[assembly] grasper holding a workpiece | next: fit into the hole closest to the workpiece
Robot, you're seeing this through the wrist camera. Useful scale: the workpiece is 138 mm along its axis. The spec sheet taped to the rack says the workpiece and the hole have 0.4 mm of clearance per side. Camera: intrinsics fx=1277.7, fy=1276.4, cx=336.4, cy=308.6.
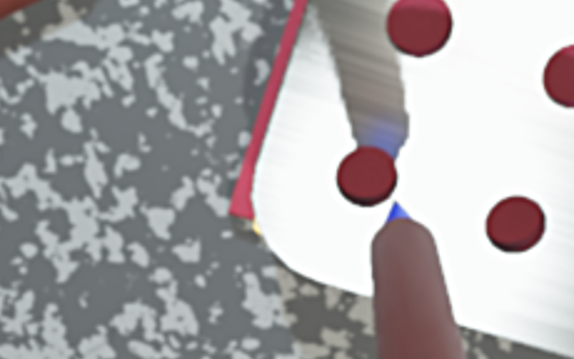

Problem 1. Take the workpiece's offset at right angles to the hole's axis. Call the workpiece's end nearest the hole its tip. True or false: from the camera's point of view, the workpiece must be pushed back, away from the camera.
False

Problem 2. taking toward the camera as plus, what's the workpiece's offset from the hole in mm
-3.0 mm

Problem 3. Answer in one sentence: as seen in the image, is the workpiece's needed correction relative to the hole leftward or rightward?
Its needed correction is leftward.

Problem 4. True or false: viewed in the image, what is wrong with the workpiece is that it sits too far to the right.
True
